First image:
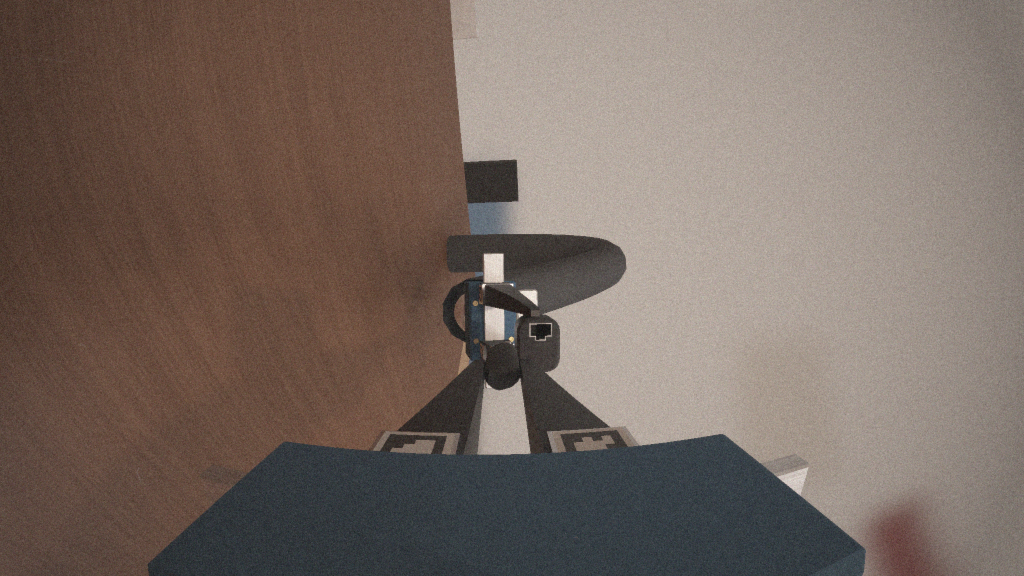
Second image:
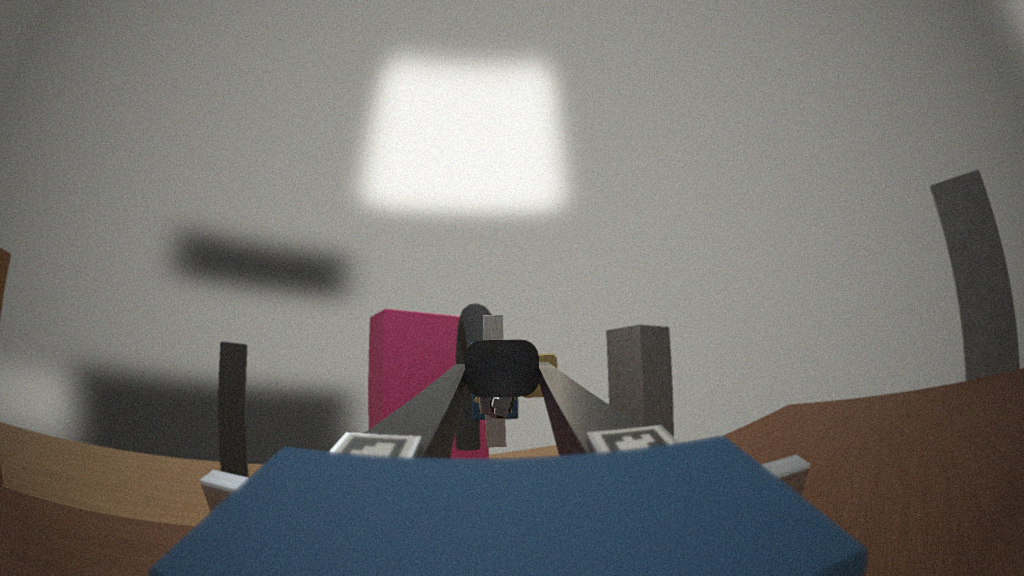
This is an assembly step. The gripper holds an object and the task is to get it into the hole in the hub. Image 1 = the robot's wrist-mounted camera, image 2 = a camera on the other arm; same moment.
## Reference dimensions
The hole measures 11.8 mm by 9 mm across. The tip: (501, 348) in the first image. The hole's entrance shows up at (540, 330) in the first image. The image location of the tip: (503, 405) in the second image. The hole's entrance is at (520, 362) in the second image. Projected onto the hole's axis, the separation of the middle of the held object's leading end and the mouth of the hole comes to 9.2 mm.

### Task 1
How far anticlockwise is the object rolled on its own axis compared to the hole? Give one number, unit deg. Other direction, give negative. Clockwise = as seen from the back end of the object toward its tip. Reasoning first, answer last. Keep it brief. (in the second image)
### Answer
Across its tip, its midline runs from (495, 403) to (511, 407)
Matched to the hole, that would run from (495, 405) to (512, 405)
So it's rolled about 17° anticlockwise
So: 17
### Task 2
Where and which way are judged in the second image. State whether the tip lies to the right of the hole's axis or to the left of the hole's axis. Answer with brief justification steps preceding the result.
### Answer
Tip at (503, 405), hole at (520, 362)
Gap along the axis ≈ 9.2 mm
Pushed straight in, it lands at (503, 408)
Its miss has a component of 16.8 px to the left
Scale that way ≈ 2.04 px/mm
Offset = 16.8 / 2.04 = 8.2 mm
So: left
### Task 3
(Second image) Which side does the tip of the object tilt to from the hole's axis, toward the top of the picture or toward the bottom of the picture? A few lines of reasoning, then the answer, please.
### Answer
Tip at (503, 405)
30 mm back along its center line: (501, 398)
If it were straight, that would be at (503, 396)
The difference has a component of 1.5 px toward the bottom of the picture
At about 1.65 px/mm, that's 1.5 / 1.65 = 0.9 mm
Its back end leans asin(0.9 / 30) = 2° that way, so its tip points toward the top of the picture
So: up
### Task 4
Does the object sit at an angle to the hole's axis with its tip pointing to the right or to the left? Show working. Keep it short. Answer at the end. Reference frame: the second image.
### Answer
Tip at (503, 405)
30 mm back along its center line: (501, 398)
If it were straight, that would be at (503, 396)
The difference has a component of 2.3 px to the left
At about 1.69 px/mm, that's 2.3 / 1.69 = 1.4 mm
Its back end leans asin(1.4 / 30) = 3° that way, so its tip points to the right
So: right
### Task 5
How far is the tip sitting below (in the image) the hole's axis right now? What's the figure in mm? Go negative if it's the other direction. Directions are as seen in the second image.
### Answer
22.9
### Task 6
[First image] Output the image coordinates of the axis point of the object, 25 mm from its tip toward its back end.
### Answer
(502, 360)
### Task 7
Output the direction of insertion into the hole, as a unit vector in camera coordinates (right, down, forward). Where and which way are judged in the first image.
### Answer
[-0.06, -0.03, 1.00]
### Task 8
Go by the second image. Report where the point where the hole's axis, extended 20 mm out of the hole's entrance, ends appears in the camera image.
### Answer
(518, 360)
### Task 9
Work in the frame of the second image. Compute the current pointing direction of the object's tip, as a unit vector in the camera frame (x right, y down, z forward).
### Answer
[0.07, -0.16, -0.98]
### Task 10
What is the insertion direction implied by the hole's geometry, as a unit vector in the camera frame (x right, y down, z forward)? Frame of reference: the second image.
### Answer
[0.03, -0.13, -0.99]
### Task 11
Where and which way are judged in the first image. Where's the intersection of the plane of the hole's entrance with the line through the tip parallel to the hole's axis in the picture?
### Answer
(501, 346)
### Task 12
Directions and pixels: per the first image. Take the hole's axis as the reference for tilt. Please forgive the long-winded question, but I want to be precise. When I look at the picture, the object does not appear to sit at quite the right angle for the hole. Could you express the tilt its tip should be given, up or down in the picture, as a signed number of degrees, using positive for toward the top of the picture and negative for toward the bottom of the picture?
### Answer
-3°
